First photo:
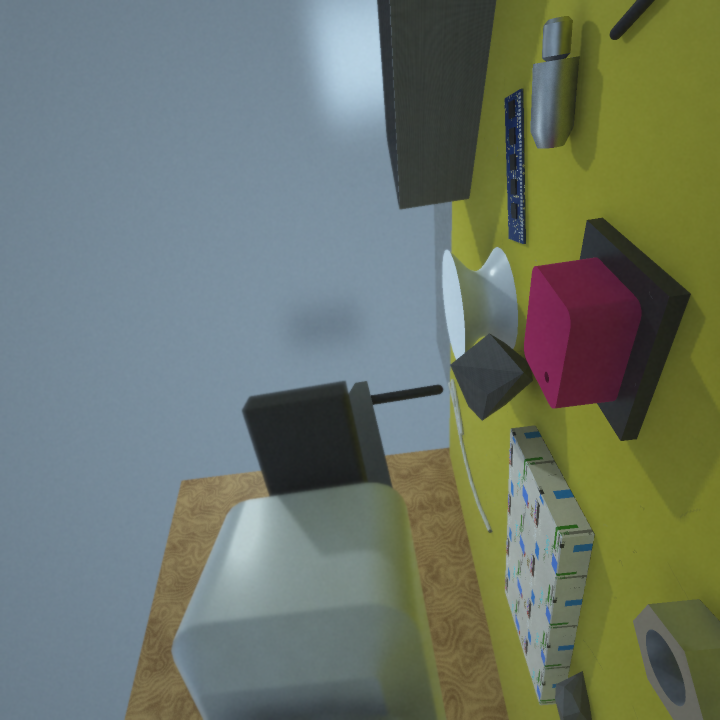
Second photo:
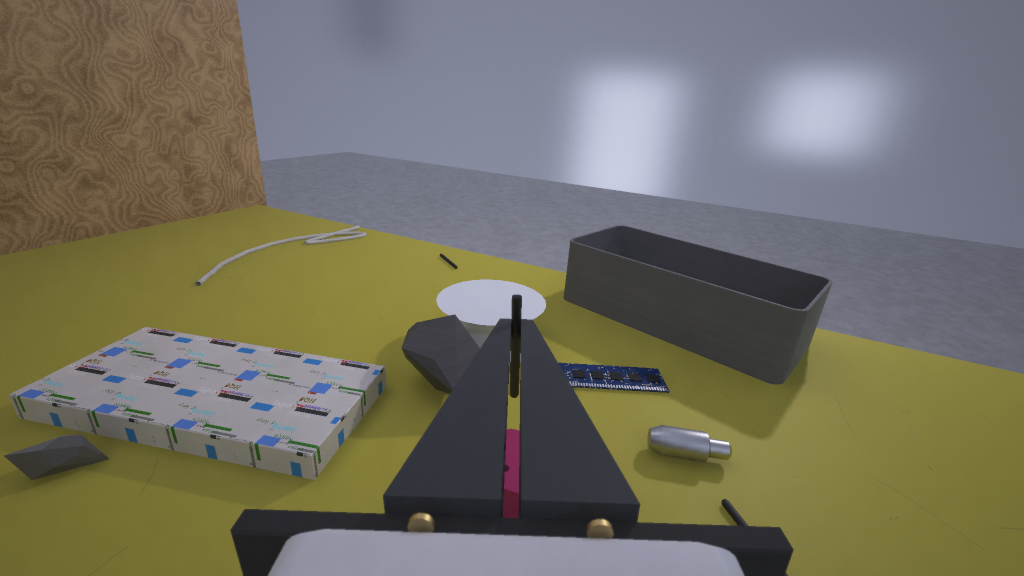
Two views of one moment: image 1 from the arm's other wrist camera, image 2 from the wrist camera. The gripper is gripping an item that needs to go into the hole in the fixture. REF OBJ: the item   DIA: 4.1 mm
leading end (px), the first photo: (443, 388)
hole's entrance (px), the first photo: (546, 377)
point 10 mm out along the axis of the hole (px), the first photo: (522, 380)
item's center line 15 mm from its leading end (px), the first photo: (406, 394)
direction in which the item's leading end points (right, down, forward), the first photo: [0.98, -0.17, -0.09]
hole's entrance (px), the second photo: (504, 468)
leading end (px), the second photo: (514, 397)
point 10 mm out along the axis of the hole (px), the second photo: (505, 451)
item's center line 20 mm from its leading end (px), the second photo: (515, 357)
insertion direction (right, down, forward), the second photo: [-0.06, 0.92, 0.39]
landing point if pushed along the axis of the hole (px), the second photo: (508, 471)
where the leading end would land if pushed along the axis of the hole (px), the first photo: (548, 374)

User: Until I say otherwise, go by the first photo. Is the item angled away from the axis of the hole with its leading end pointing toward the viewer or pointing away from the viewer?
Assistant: toward

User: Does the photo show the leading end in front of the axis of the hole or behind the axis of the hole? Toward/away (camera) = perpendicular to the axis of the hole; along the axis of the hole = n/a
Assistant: in front

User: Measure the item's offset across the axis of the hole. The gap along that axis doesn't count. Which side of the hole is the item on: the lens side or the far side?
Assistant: the lens side
